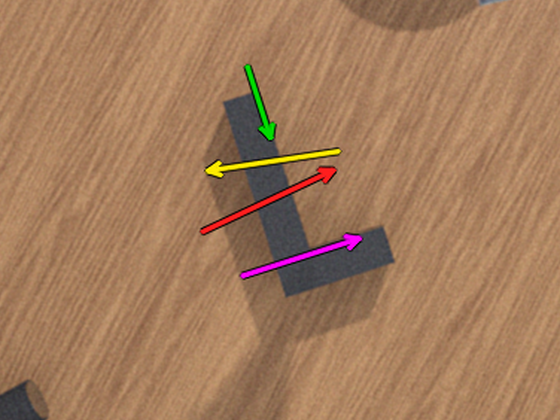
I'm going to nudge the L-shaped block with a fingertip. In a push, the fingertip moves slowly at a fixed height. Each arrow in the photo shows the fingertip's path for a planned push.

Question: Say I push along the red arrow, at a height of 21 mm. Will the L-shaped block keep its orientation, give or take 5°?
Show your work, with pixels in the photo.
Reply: The push goes from [202, 231] to [333, 170].
In the photo, it goes mostly right.
The center of mass is at [294, 210].
The push's line passes above the center of mass.
Pushing right, above the center of mass, turns it clockwise.
Answer: No
